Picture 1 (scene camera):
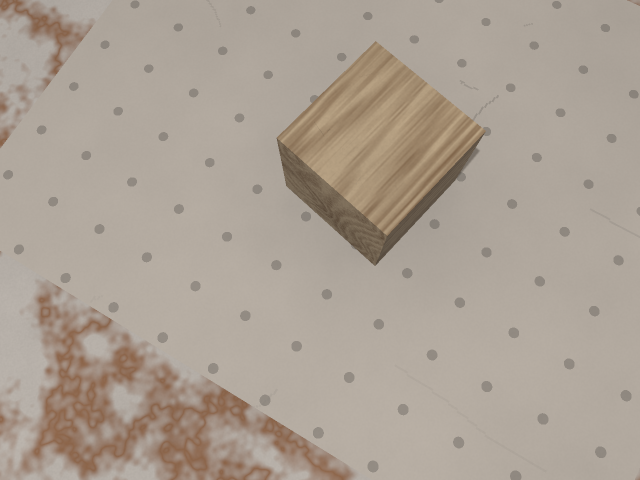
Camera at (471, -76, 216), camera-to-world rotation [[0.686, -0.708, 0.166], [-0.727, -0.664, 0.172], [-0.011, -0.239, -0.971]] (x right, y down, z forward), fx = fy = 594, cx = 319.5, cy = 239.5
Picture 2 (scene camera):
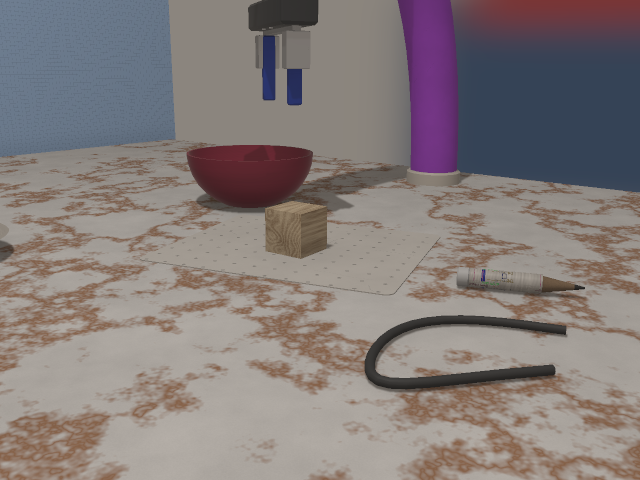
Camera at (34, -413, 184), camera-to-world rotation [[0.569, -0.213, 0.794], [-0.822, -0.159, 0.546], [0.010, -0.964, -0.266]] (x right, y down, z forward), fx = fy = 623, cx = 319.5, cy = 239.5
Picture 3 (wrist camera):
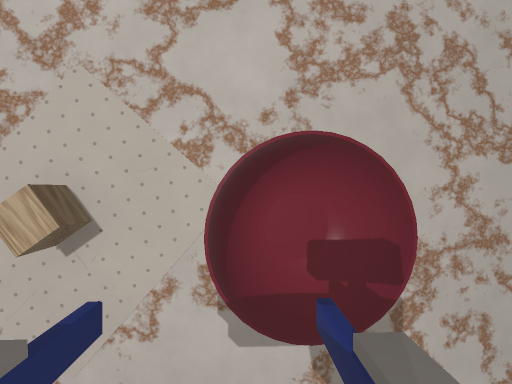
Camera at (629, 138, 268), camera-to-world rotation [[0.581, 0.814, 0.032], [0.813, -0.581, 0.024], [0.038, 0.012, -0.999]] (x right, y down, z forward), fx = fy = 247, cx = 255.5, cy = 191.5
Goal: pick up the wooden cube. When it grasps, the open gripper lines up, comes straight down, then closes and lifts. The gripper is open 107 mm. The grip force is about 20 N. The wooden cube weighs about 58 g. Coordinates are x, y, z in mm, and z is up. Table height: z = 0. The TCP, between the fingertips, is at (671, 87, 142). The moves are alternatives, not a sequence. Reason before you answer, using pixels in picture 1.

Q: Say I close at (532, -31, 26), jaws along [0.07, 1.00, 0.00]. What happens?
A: Open fingertips: (248, 56) and (463, 271)
Their height above the table: 26 mm
Way in: clear.
The fingers overlap it by 20 mm from their tips.
Width at the pads: 45 mm
Once gripped, the pads press on it head-on.
Weight: about 58 g
Center of mass: (375, 161), 6 mm horizontally from the middle of where it's gripped
The pads can hold that.
Answer: It's held firmly, and lifts cleanly.

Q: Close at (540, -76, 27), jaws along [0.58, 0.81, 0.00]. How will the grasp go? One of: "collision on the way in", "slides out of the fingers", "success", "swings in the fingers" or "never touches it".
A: Open fingertips: (430, 84) and (512, 394)
Their height above the table: 27 mm
Way in: clear.
The fingers overlap it by 18 mm from their tips.
They meet a corner or a slope.
That's too steep for friction to hold.
Answer: slides out of the fingers

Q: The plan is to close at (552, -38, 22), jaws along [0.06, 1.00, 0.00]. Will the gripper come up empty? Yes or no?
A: Open fingertips: (301, 39) and (518, 244)
Their height above the table: 22 mm
Way in: clear.
The fingers overlap it by 24 mm from their tips.
Width at the pads: 45 mm
Once gripped, the pads press on it head-on.
Weight: about 58 g
Center of mass: (375, 161), 17 mm horizontally from the middle of where it's gripped
The pads can hold that.
Answer: No

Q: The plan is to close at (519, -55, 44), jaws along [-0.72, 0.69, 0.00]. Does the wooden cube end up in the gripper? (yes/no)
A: Open fingertips: (205, 225) and (558, 207)
Their height above the table: 44 mm
Way in: clear.
The fingers overlap it by 2 mm from their tips.
They meet a corner or a slope.
That's too steep for friction to hold.
Answer: no
